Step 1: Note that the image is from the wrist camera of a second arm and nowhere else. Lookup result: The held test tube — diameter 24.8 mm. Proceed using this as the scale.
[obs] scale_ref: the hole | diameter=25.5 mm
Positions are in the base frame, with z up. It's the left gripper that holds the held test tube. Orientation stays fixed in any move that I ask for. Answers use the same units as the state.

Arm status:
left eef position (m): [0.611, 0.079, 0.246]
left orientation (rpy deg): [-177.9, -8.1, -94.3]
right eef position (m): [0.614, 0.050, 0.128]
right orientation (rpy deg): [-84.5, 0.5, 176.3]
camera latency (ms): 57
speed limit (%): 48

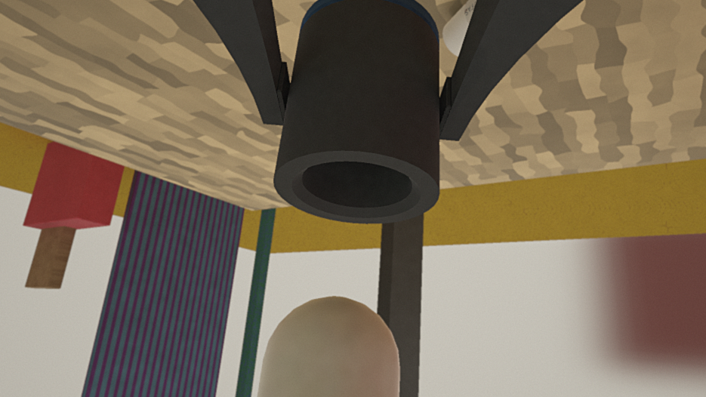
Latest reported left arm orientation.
[-177.9, -8.1, -94.3]

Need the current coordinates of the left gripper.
[0.611, 0.079, 0.246]
